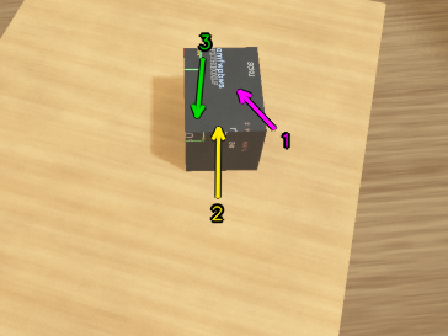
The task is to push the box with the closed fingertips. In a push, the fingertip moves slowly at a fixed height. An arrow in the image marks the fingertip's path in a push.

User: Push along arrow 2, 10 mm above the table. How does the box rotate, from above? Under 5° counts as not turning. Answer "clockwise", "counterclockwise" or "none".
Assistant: none
